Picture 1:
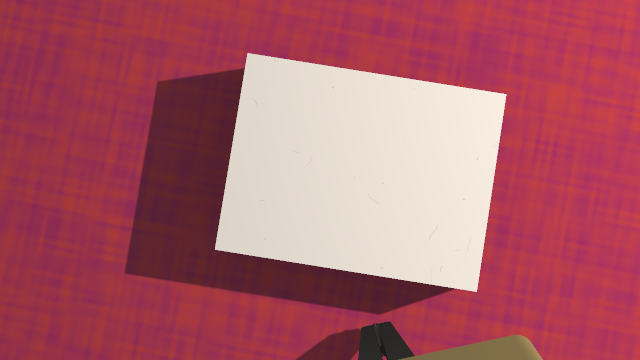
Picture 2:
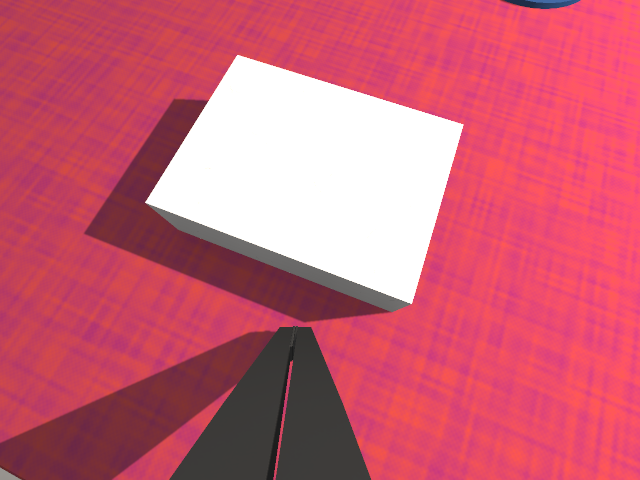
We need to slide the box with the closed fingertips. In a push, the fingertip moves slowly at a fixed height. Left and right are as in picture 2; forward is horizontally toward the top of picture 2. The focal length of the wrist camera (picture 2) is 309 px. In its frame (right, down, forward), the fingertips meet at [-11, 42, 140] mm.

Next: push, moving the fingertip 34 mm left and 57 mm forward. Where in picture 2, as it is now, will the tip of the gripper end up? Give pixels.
[232, 215]

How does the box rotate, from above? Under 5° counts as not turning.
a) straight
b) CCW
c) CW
c

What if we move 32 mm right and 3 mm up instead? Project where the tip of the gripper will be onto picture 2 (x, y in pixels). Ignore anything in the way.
[368, 332]

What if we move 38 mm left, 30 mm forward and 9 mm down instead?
[224, 272]

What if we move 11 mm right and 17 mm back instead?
[319, 372]
